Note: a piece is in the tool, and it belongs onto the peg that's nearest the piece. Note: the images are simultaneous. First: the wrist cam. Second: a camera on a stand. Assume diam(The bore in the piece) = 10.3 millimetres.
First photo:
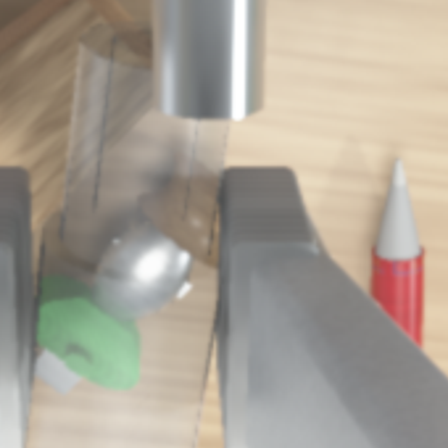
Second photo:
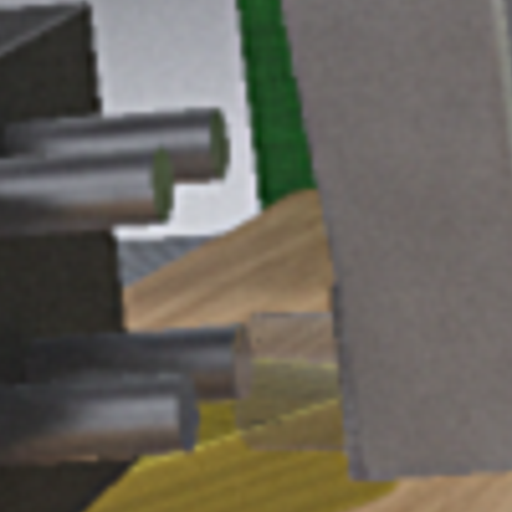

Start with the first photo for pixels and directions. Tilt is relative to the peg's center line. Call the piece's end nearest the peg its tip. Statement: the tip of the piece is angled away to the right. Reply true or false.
true
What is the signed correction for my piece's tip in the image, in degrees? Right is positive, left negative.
-7°
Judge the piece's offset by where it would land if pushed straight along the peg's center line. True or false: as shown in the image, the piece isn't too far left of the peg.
False
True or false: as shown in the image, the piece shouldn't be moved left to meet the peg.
True
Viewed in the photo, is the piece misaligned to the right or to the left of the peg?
Left
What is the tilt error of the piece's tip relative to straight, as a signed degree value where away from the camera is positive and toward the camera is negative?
-3°
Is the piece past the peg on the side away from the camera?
Yes
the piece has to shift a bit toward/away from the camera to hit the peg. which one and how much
toward, 1.7 mm
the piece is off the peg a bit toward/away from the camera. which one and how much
away, 1.7 mm
